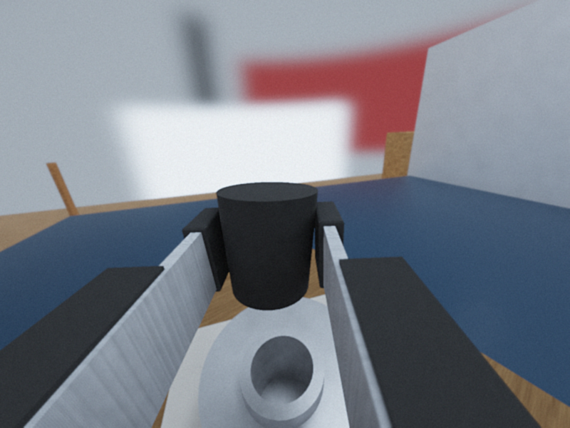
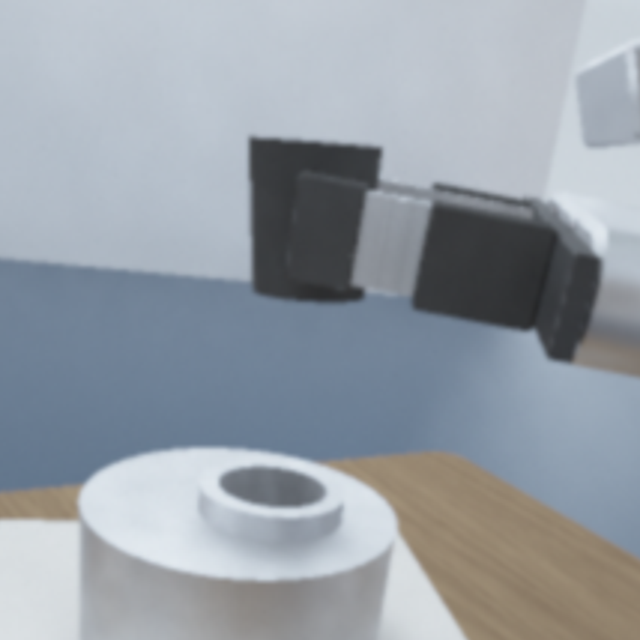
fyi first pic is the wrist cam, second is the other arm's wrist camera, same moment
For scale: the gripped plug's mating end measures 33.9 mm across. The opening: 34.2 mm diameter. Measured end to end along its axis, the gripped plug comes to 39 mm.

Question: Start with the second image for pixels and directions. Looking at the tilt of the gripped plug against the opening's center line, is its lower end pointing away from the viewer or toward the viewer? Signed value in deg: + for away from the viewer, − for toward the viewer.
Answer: -3

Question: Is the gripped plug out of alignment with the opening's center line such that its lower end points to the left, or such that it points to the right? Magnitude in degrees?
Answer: right, 4°

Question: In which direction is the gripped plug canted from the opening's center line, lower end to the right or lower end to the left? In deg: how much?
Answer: right, 4°

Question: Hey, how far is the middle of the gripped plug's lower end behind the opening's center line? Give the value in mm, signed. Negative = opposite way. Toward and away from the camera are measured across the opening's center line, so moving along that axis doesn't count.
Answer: -1.7

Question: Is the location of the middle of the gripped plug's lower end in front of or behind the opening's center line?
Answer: in front
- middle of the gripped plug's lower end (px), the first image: (270, 281)
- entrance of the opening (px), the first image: (282, 365)
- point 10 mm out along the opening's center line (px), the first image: (281, 352)
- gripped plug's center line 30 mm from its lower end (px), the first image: (268, 213)
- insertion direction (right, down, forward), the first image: [0.04, 0.94, 0.35]
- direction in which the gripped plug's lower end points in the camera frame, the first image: [0.00, 0.96, 0.29]
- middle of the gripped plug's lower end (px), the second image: (308, 294)
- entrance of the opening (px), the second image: (273, 486)
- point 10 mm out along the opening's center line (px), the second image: (276, 455)
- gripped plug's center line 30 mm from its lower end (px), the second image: (314, 179)
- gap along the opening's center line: 59.9 mm
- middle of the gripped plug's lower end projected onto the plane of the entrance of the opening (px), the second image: (286, 489)
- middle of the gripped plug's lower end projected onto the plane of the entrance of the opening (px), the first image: (279, 374)

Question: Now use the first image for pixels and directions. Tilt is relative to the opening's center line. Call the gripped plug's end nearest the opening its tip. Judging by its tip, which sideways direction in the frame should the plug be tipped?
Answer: Right

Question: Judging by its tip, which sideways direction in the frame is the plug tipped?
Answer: Left
